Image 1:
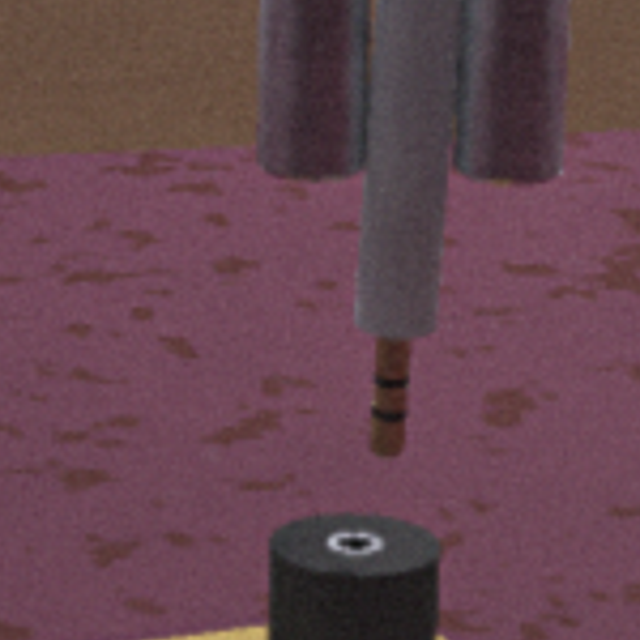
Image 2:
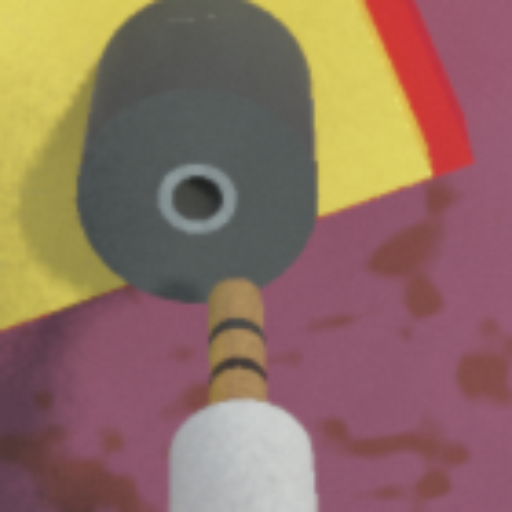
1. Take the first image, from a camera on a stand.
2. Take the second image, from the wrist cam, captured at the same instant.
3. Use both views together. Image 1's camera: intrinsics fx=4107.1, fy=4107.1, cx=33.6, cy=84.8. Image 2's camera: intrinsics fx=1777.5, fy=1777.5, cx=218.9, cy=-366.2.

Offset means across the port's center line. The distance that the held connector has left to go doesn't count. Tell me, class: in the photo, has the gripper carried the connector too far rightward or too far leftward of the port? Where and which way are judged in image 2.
It has carried it too far rightward.

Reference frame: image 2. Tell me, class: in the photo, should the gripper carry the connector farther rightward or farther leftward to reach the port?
It should carry it farther leftward.

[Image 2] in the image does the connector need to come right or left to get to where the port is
left

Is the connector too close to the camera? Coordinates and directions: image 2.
No.

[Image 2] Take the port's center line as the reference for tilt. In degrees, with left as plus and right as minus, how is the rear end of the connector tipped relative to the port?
-2.3°

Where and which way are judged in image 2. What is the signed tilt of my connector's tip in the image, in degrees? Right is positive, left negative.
-2.3°

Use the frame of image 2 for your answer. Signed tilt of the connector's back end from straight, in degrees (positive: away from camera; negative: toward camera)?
+3.3°

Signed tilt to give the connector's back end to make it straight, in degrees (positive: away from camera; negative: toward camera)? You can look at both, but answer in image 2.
-3.3°

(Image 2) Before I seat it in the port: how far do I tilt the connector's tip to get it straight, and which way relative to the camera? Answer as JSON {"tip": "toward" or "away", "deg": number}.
{"tip": "away", "deg": 3.3}
